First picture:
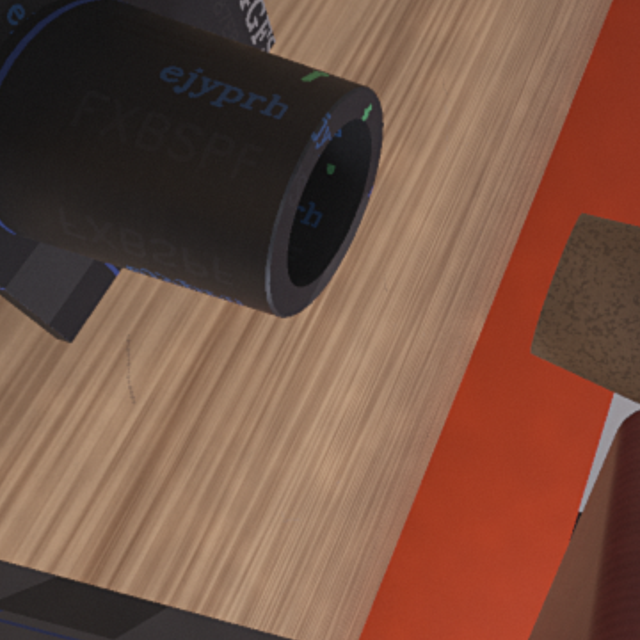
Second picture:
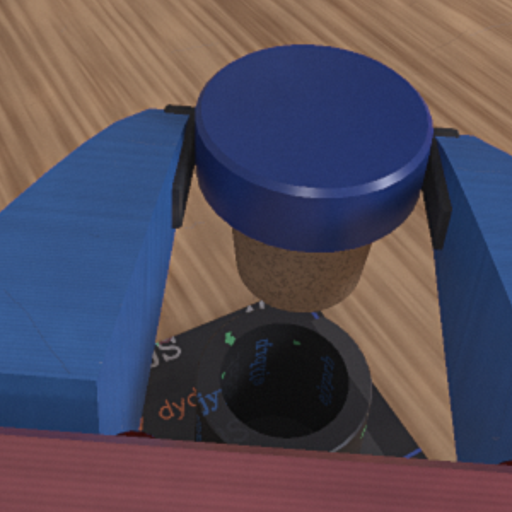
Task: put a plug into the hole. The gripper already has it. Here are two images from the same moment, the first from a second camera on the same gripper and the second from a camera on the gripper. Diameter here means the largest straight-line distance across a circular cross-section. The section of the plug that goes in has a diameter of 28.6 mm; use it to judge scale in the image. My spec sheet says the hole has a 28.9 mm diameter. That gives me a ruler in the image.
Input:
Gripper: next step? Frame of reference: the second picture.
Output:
Swing the plug's back end 3° away from the viewer, pivoting on its leading end. Move the plug 1 mm away from the viewer. Then guide it straight in.
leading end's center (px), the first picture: (557, 282)
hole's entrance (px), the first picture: (332, 203)
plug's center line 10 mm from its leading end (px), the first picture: (614, 302)
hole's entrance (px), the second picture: (284, 376)
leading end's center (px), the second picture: (299, 259)
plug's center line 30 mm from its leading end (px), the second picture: (311, 143)
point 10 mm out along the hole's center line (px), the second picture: (287, 347)
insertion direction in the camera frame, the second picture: [-0.07, 0.85, 0.53]
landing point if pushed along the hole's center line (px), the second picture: (285, 381)
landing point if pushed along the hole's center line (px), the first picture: (329, 207)
